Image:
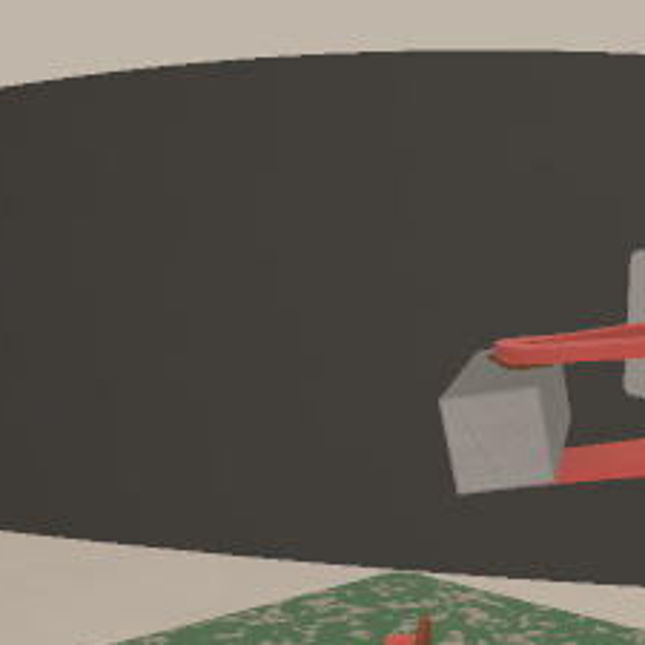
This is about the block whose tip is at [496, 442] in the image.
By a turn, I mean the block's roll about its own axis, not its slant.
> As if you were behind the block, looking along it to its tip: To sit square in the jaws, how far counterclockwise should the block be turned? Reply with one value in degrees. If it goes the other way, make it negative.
11.1
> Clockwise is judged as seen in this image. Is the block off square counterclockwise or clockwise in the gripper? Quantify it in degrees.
Counterclockwise, 11.1 degrees
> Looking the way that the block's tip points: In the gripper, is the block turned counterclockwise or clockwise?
Clockwise
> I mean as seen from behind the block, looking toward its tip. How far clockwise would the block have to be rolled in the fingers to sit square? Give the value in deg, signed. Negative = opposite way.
-11.1
